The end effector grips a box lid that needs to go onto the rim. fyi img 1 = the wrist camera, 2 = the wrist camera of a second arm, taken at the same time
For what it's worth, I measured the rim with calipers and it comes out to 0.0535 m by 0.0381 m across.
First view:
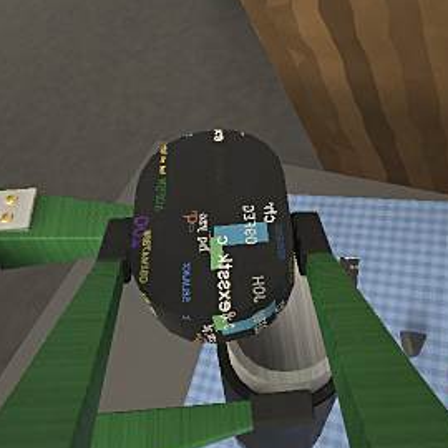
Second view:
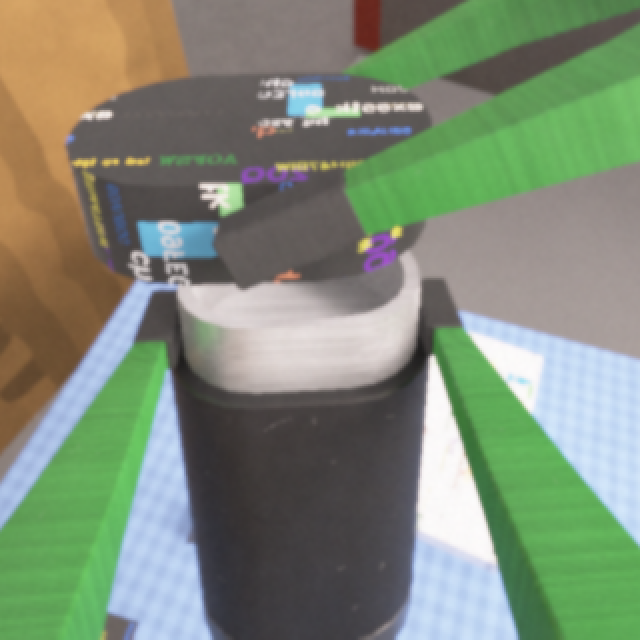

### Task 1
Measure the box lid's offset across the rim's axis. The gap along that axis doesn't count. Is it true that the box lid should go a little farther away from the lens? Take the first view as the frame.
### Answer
No

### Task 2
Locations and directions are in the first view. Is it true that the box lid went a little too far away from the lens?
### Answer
Yes

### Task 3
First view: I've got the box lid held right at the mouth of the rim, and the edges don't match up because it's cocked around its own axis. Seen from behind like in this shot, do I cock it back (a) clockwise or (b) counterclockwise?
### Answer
b

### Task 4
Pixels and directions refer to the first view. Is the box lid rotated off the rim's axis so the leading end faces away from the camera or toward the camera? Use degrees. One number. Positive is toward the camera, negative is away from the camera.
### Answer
1

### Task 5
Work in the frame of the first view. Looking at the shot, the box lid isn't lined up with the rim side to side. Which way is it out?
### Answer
Left

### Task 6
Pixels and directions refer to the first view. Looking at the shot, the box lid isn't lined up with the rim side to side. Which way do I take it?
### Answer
Right

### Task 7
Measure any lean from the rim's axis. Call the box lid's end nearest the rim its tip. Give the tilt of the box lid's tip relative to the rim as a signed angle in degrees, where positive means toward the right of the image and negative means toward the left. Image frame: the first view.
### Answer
+5°
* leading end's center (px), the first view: (218, 241)
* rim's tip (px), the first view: (280, 294)
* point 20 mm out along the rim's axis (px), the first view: (283, 266)
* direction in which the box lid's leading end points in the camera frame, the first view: [0.11, 0.69, 0.72]
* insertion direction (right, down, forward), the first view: [0.03, 0.68, 0.73]
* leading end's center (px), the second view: (262, 206)
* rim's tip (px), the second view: (300, 271)
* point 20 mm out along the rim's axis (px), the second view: (297, 191)
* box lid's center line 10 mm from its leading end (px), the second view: (257, 157)
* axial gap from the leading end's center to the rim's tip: 26.5 mm
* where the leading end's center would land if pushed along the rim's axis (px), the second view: (268, 326)
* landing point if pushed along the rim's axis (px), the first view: (222, 280)

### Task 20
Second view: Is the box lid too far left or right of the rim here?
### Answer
left
